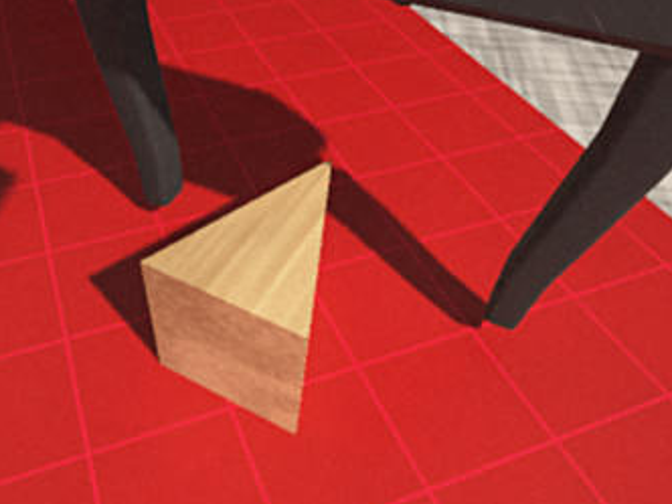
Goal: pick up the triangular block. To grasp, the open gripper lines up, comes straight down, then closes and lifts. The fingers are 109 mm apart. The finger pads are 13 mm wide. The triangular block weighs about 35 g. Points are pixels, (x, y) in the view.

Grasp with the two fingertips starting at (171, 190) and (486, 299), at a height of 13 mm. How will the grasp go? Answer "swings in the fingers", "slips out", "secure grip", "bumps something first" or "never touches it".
secure grip
